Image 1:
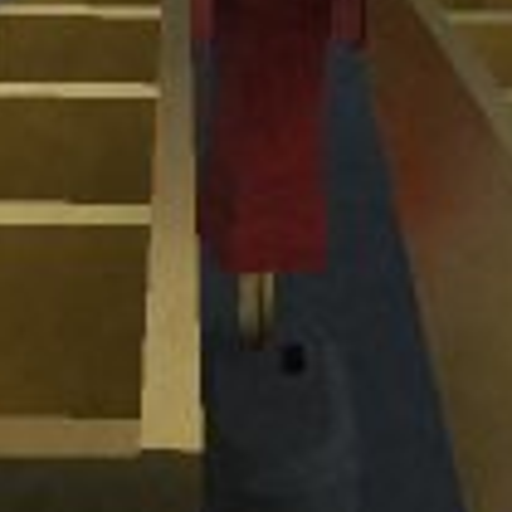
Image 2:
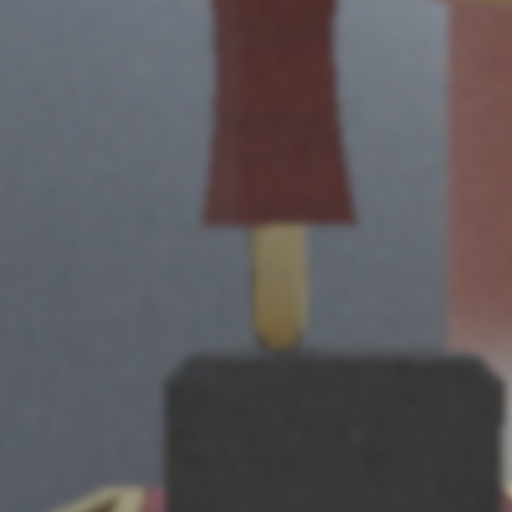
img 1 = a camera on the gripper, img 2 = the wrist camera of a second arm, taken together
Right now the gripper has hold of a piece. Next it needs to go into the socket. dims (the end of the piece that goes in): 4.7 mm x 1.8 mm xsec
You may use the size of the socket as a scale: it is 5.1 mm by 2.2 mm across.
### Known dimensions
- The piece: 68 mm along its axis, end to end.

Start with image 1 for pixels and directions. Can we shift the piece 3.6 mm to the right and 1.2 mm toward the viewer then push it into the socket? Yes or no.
No. Roll the piece 18° clockwise, as seen from its tail end. Then make that move, and push it straight in.
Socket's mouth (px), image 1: (291, 358)
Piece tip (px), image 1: (253, 343)
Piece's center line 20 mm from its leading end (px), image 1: (262, 145)
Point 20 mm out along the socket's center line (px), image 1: (299, 160)
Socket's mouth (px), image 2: (297, 350)
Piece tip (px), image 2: (279, 348)
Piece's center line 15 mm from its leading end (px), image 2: (276, 164)
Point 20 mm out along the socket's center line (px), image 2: (298, 111)
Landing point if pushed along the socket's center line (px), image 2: (279, 354)
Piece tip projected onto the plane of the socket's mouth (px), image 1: (253, 348)
